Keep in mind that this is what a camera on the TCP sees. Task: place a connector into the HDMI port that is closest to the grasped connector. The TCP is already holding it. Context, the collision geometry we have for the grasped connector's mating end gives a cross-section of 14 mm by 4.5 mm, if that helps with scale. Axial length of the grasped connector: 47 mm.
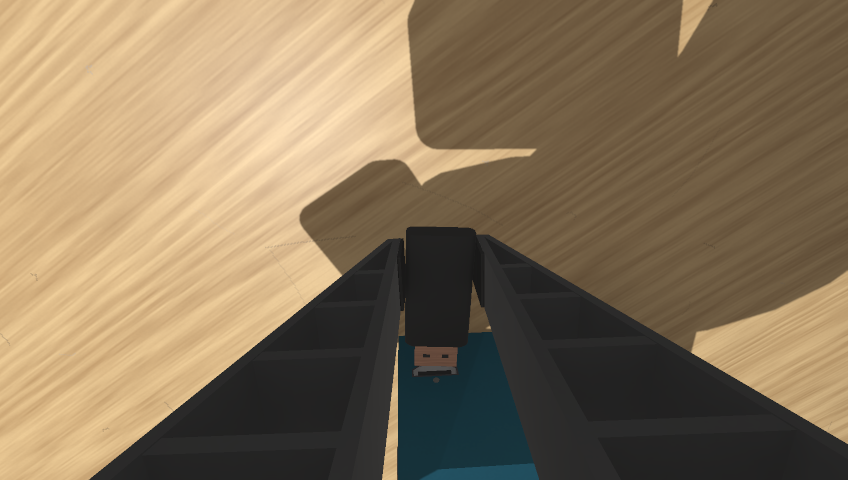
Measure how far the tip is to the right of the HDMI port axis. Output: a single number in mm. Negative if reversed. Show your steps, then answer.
Tip at (435,362), HDMI port at (434,370)
Gap along the axis ≈ 1.9 mm
Pushed straight in, it lands at (435,366)
Its miss has a component of 0.4 px to the right
Scale that way ≈ 2.95 px/mm
Offset = 0.4 / 2.95 = 0.1 mm
Answer: 0.1

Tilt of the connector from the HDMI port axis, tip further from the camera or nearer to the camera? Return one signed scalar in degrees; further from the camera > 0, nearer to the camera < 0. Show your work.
Tip at (435,362)
30 mm back along its center line: (438,283)
If it were straight, that would be at (434,281)
The difference has a component of 1.4 px nearer to the camera
At about 1.39 px/mm, that's 1.4 / 1.39 = 1.0 mm
Its tail end leans asin(1.0 / 30) = 2° that way, so its tip points further from the camera
Answer: 2

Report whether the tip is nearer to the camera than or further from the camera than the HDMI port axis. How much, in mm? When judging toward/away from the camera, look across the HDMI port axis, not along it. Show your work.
Tip at (435,362), HDMI port at (434,370)
Gap along the axis ≈ 1.9 mm
Pushed straight in, it lands at (435,366)
Its miss has a component of 3.2 px further from the camera
Scale that way ≈ 1.91 px/mm
Offset = 3.2 / 1.91 = 1.7 mm
Answer: further, 1.7 mm

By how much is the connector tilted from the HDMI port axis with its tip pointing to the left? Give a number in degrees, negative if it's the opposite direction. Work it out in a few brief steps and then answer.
Tip at (435,362)
30 mm back along its center line: (438,283)
If it were straight, that would be at (434,281)
The difference has a component of 3.7 px to the right
At about 3.21 px/mm, that's 3.7 / 3.21 = 1.2 mm
Its tail end leans asin(1.2 / 30) = 2° that way, so its tip points to the left
Answer: 2
